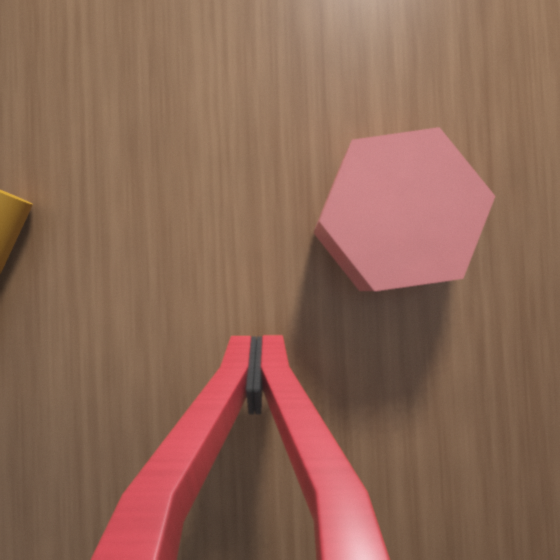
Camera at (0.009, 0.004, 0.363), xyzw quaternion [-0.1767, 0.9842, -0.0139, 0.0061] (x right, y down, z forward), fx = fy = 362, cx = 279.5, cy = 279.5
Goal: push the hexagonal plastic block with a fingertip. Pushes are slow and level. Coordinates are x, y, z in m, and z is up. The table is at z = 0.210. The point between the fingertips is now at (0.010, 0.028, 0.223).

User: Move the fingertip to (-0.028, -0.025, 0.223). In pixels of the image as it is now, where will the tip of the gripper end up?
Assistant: (398, 253)

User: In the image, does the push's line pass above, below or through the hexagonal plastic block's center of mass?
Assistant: Below it

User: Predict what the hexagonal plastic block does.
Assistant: It slides, and turns counterclockwise by about 30° (seen from above).

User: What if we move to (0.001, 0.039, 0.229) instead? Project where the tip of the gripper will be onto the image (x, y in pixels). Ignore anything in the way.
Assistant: (270, 389)

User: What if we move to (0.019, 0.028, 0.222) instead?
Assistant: (237, 340)
